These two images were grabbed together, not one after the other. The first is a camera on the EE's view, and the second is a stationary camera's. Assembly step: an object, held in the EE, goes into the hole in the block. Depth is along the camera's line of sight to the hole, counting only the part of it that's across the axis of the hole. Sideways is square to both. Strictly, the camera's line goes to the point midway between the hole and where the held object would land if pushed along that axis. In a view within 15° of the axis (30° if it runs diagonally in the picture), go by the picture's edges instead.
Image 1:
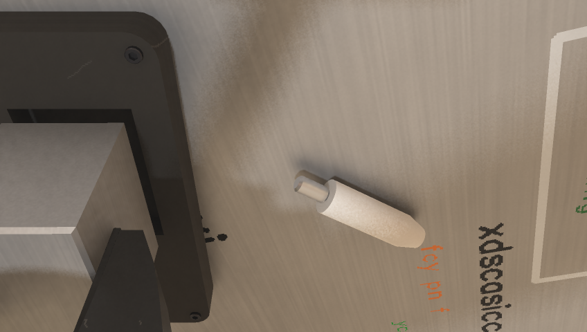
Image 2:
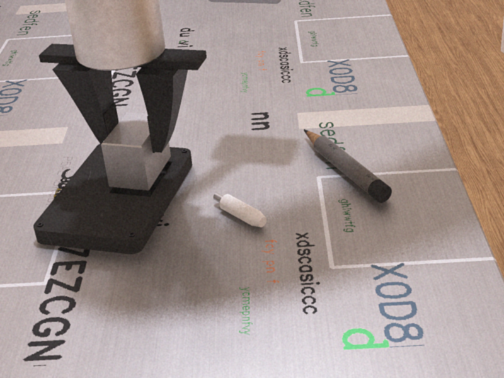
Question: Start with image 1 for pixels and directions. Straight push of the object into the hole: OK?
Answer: Yes. It's lined up and straight, so slide it straight in.
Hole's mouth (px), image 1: (94, 179)
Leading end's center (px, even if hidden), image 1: (89, 189)
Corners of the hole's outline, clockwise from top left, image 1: (6, 109), (131, 108), (164, 235), (64, 235)
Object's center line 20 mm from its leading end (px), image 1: (64, 243)
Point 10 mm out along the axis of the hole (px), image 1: (82, 203)
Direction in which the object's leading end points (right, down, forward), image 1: [0.00, -0.64, 0.77]
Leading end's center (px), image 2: (140, 172)
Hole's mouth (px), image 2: (141, 176)
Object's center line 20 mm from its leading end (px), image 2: (137, 148)
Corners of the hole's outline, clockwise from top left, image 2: (133, 158), (172, 161), (150, 196), (109, 192)
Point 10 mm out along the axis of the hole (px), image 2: (139, 165)
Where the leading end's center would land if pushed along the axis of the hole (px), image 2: (141, 176)
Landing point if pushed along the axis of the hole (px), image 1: (94, 179)
